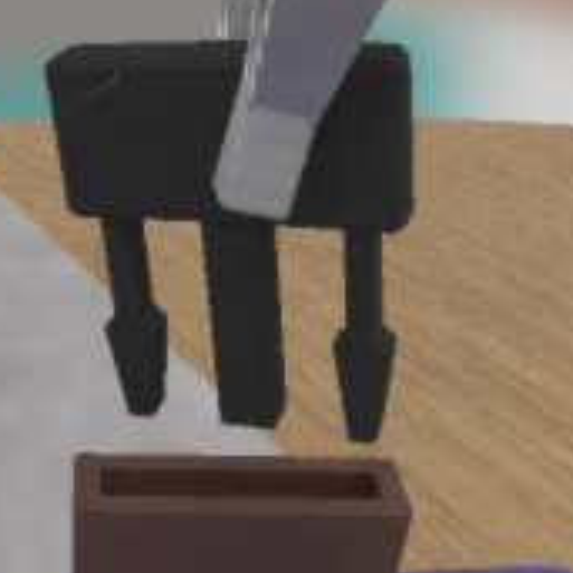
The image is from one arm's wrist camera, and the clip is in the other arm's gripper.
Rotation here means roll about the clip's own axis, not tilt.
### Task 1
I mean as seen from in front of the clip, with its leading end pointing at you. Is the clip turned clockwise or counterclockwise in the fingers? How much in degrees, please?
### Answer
counterclockwise, 24°
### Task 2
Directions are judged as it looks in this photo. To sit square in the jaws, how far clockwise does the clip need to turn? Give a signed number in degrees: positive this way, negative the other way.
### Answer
-24
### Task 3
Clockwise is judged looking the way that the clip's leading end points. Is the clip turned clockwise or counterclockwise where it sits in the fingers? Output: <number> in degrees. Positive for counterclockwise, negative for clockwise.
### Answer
-24
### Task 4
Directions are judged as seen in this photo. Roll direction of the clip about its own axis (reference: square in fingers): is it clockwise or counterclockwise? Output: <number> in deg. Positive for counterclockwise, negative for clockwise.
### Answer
-24
